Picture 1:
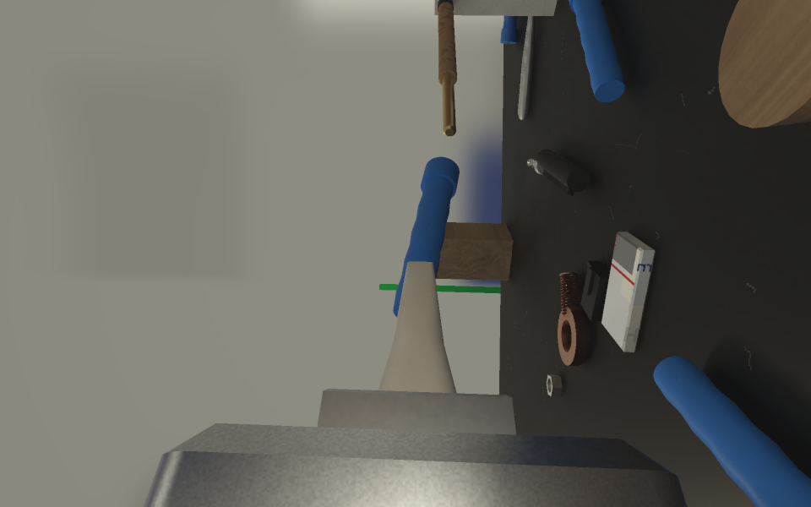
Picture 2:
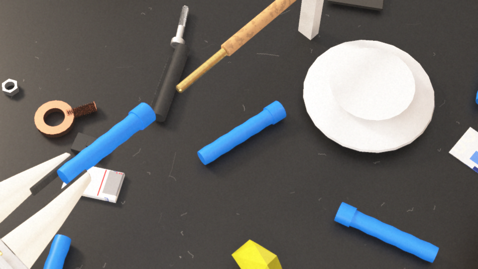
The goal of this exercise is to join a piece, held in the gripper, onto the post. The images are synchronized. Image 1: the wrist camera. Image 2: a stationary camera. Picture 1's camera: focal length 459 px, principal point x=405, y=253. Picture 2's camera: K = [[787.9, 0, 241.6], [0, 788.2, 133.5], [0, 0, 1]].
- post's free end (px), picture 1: x=449, y=132
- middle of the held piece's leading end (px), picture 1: x=442, y=170
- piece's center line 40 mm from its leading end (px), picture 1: x=424, y=250
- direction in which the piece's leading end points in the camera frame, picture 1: [0.19, -0.73, 0.65]
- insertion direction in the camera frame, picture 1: [0.04, -0.77, 0.63]
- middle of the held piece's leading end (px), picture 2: x=148, y=111
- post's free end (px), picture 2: x=177, y=90
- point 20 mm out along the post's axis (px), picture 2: x=152, y=111
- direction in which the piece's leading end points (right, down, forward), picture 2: [0.66, -0.57, 0.50]
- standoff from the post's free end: 23 mm
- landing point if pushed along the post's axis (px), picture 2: x=177, y=87
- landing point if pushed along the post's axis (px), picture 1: x=441, y=132
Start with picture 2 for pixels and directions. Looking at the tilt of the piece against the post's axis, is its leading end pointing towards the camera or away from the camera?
away
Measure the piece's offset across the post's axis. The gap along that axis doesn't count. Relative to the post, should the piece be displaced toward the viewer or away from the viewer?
Away from the viewer
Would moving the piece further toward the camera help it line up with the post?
No
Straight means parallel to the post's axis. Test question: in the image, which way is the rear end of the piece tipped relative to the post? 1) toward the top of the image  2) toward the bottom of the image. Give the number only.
1
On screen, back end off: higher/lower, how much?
Higher, 1.7°
